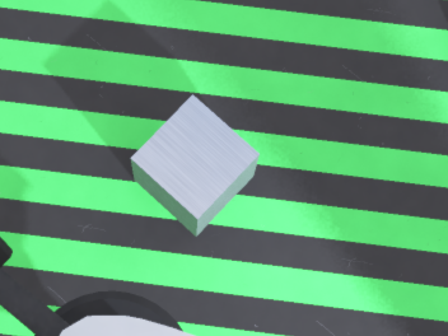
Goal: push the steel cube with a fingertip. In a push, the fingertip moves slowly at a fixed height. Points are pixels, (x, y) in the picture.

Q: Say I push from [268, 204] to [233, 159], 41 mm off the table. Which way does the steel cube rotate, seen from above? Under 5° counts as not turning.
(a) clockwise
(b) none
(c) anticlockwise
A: c
